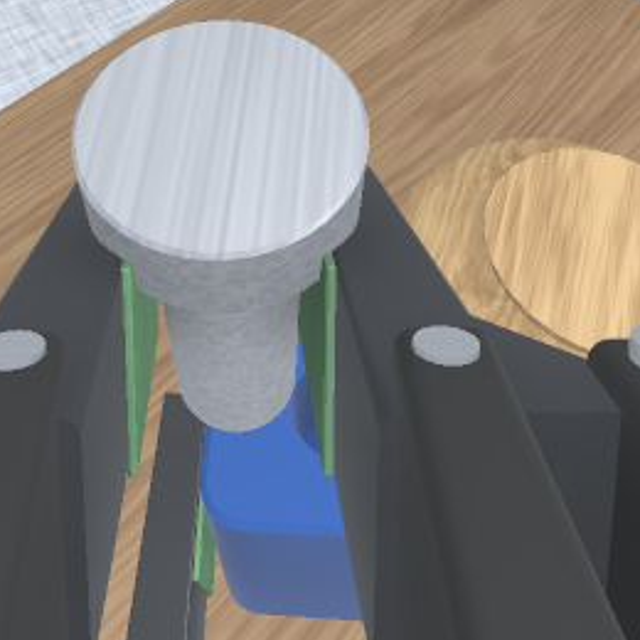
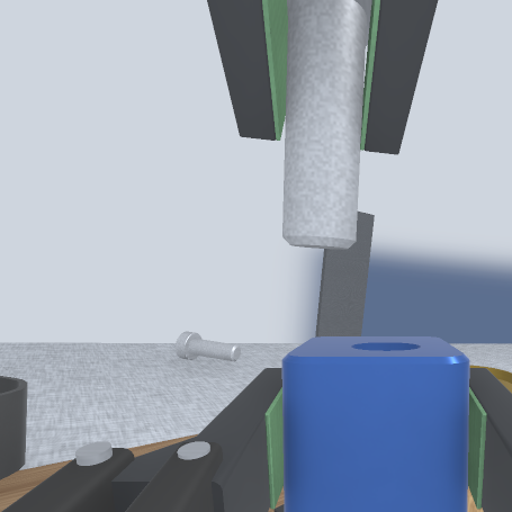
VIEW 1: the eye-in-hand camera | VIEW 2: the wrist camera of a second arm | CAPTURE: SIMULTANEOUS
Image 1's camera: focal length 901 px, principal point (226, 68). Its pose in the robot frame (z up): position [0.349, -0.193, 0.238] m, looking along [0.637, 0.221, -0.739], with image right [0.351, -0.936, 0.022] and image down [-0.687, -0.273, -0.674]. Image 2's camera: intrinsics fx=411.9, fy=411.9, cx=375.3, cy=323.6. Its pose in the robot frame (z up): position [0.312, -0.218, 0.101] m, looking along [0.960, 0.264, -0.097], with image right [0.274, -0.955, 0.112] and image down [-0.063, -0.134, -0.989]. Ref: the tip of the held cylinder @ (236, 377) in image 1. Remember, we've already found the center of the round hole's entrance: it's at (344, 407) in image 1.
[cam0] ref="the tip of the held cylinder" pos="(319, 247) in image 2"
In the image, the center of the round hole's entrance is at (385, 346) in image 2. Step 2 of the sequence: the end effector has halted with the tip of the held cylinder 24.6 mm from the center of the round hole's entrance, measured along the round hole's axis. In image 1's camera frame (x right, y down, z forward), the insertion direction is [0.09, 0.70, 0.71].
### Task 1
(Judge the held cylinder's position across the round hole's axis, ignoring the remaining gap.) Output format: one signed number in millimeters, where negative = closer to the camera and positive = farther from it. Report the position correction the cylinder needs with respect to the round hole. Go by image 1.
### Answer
5.3
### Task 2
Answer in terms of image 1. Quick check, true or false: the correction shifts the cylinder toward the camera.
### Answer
False
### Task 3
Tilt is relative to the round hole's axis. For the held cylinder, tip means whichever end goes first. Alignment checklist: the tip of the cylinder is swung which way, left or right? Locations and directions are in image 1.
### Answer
left
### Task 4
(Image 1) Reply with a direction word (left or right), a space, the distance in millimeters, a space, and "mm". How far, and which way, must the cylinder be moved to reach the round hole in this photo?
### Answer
right 16.7 mm
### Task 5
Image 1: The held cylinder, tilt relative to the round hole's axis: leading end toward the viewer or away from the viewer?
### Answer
Away
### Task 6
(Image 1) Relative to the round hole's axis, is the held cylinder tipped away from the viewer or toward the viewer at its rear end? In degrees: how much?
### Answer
4° toward
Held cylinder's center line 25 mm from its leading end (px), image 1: (231, 299)
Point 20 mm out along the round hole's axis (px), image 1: (345, 351)
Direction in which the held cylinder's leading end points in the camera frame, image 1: [0.04, 0.65, 0.76]
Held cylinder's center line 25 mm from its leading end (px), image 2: (323, 136)
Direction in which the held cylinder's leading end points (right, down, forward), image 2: [-0.06, 0.99, 0.13]
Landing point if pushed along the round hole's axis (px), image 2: (320, 349)
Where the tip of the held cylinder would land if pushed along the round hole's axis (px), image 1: (248, 444)
